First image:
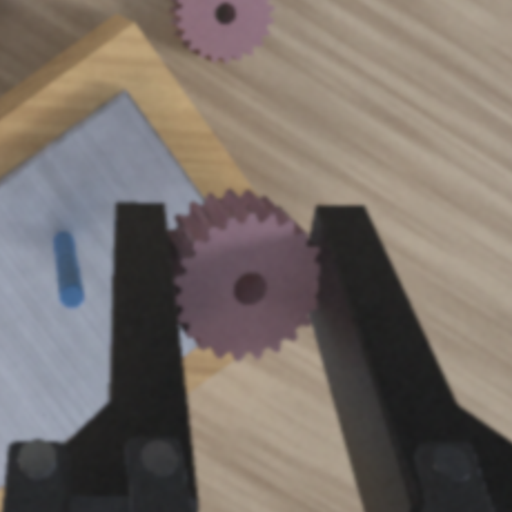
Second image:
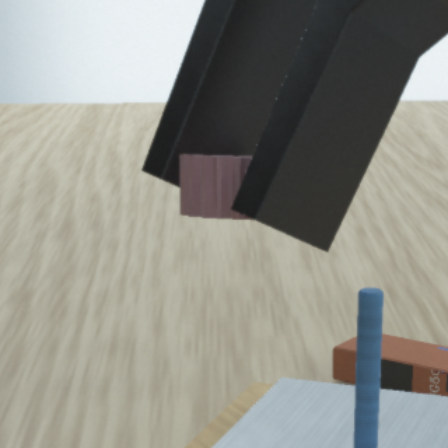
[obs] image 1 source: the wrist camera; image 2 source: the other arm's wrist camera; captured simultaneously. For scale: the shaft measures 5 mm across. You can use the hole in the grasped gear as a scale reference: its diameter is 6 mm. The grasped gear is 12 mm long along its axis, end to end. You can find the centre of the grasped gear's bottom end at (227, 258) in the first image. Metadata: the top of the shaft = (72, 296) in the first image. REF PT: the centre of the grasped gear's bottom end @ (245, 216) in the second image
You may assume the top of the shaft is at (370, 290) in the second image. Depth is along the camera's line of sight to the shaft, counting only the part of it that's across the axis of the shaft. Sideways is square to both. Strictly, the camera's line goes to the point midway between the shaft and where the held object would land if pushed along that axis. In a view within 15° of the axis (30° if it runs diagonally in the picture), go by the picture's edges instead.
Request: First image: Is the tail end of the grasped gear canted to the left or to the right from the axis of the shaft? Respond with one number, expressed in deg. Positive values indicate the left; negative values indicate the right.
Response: -3
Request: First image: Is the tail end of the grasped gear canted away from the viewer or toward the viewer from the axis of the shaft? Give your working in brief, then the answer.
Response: If it were straight, the grasped gear would be seen about 22° from end-on
It's seen about 31° from end-on
Its tail end leans 31 - 22 = 9° away from the viewer, so its leading end points toward the viewer
Final answer: away
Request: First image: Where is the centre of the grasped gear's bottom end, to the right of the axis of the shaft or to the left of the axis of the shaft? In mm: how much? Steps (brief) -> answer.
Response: Leading end at (227, 258), shaft at (72, 296)
Gap along the axis ≈ 11.0 mm
Pushed straight on, it lands at (214, 240)
Its miss has a component of 153.3 px to the right
Scale that way ≈ 5.2 px/mm
Offset = 153.3 / 5.2 = 29.5 mm
Final answer: 29.5 mm right
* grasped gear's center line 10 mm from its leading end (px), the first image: (247, 284)
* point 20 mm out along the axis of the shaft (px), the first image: (78, 340)
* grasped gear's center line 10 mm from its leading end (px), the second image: (247, 165)
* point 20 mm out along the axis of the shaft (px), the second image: (374, 186)
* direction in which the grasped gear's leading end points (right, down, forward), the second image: [-0.03, 0.96, 0.27]
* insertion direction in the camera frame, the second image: [0.00, 0.91, 0.42]
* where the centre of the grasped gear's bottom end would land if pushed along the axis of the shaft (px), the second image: (246, 269)
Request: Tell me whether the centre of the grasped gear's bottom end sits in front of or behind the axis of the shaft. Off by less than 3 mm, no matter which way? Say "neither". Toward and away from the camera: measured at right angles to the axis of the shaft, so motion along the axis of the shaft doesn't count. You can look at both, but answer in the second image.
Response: behind
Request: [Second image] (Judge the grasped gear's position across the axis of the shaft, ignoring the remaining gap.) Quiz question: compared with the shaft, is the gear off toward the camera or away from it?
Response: Away from it
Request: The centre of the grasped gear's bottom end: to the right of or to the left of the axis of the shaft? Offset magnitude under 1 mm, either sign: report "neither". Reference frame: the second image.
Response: left
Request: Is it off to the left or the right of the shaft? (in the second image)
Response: left
